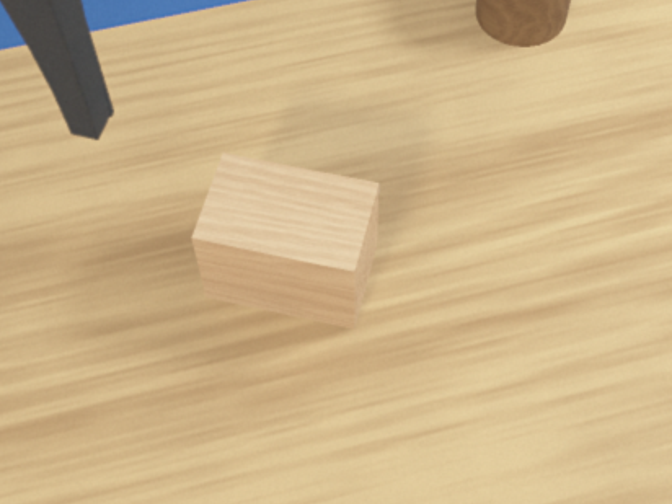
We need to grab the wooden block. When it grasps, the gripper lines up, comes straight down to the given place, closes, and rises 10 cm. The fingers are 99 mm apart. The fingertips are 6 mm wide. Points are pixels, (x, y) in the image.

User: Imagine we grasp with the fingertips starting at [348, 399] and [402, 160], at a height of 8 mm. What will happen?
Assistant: A finger catches its edge, and pushes it aside.
